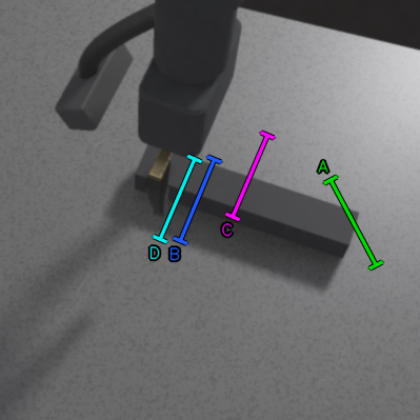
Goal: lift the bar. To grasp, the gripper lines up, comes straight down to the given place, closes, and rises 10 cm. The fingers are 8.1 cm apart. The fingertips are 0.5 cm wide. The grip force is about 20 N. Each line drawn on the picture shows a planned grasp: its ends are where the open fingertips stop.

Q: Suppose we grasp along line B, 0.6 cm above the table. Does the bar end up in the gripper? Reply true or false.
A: true
